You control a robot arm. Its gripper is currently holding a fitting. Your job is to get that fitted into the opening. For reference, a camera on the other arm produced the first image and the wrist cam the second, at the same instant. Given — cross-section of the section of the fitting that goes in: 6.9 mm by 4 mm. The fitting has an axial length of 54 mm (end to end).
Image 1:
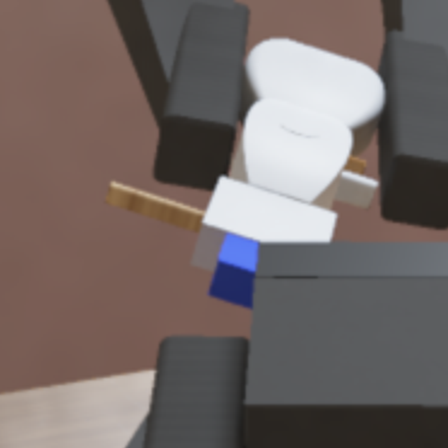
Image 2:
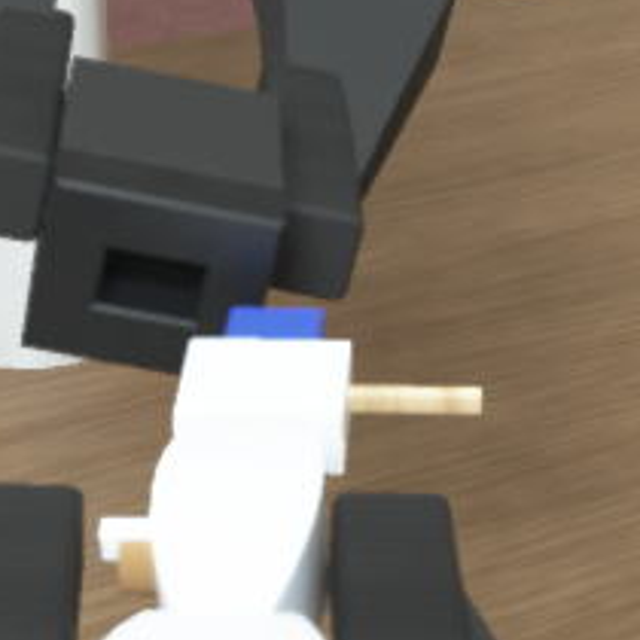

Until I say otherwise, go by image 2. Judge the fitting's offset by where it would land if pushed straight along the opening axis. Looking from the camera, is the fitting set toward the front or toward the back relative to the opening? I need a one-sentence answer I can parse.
It is set toward the back.
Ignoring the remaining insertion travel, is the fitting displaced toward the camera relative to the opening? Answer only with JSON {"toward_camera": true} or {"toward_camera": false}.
{"toward_camera": false}
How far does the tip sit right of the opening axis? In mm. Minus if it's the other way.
10
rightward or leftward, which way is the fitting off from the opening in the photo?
rightward
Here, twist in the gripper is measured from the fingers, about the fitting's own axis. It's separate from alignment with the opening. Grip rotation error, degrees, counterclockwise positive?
+6°
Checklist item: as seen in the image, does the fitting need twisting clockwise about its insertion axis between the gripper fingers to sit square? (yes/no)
Yes
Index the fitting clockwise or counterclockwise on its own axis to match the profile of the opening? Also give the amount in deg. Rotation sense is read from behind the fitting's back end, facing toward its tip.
16° clockwise
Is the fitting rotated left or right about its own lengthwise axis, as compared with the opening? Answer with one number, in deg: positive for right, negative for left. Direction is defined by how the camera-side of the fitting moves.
-16
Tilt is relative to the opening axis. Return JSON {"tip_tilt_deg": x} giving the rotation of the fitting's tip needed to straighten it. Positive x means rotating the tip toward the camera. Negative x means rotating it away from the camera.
{"tip_tilt_deg": -3}
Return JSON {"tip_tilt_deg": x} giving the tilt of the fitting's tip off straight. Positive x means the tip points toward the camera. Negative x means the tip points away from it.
{"tip_tilt_deg": 3}
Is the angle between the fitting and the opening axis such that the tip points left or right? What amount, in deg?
7° right
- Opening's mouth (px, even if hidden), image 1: x=358, y=312
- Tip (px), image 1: x=248, y=289
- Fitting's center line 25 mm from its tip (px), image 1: x=286, y=172
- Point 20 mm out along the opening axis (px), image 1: x=356, y=199
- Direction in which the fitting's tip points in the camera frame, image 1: [-0.10, 0.28, -0.96]
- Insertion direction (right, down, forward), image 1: [0.01, 0.35, -0.94]
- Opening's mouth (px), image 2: x=151, y=287
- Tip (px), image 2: x=278, y=329
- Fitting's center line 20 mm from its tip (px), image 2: x=250, y=488
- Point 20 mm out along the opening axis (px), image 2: x=144, y=429
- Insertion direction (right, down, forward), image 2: [-0.02, -0.35, 0.94]
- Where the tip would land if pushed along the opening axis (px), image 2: x=277, y=308
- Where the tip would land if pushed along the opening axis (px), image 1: x=246, y=309
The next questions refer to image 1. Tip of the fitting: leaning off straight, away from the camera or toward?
Toward
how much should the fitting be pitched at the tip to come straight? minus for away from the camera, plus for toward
-4°
